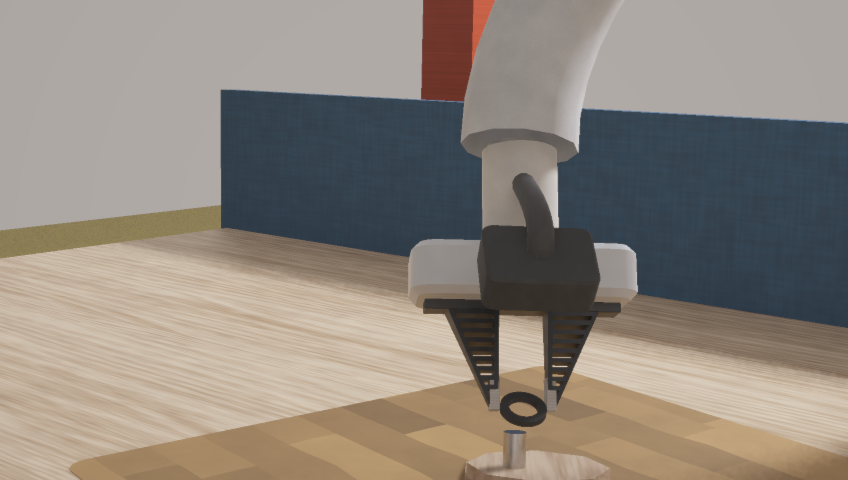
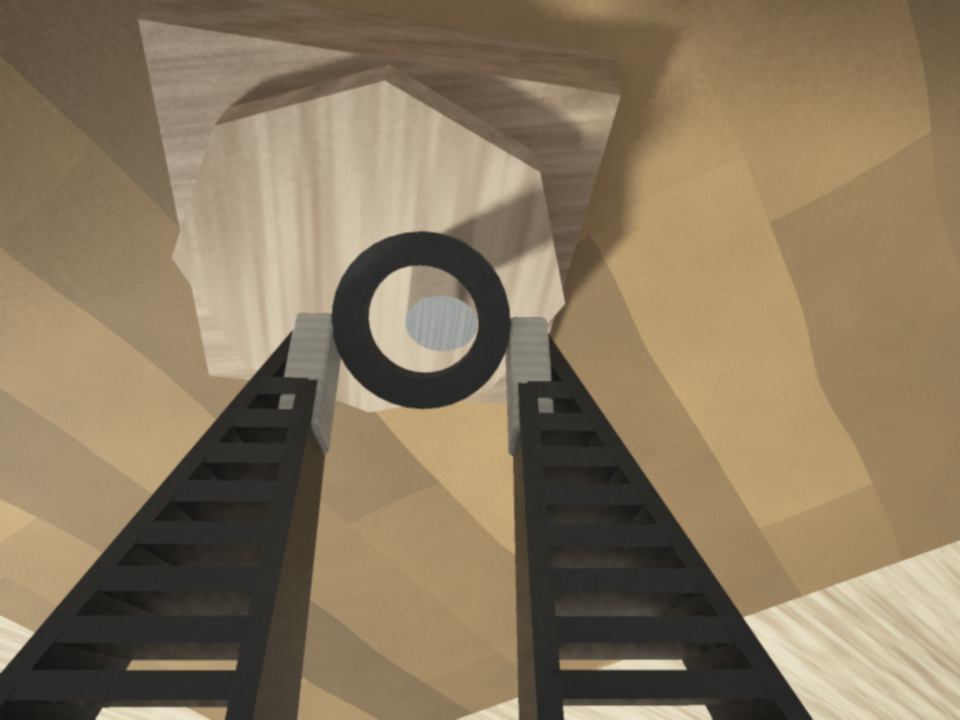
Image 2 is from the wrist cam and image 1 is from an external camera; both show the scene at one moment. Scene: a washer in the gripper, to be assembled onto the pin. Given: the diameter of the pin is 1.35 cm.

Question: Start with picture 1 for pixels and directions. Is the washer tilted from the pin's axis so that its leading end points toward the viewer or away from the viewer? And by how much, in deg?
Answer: Away, 29 degrees

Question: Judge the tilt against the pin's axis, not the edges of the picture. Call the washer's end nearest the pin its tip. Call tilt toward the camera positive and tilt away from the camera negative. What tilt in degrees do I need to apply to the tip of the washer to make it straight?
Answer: +29°

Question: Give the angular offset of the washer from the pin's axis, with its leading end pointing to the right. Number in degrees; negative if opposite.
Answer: -7

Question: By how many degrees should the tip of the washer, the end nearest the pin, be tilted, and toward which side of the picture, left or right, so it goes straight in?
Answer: 7° to the right

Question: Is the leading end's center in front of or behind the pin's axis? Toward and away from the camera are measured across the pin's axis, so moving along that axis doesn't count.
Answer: In front

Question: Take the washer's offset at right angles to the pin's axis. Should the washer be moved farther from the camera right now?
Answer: Yes

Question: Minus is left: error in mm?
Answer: 4 mm
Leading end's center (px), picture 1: [522, 412]
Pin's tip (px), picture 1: [515, 431]
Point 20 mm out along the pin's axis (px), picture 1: [516, 397]
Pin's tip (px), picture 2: [441, 324]
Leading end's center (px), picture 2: [423, 319]
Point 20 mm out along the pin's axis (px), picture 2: [437, 402]
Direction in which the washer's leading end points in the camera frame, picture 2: [0.02, -0.23, 0.97]
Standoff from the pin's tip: 14 mm
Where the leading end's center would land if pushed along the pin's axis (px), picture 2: [428, 268]
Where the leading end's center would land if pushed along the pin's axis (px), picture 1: [521, 436]

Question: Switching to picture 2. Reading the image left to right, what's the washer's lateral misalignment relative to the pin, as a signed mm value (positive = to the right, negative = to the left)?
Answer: -3 mm

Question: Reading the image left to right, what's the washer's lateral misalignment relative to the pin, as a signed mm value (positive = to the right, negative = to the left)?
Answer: -3 mm
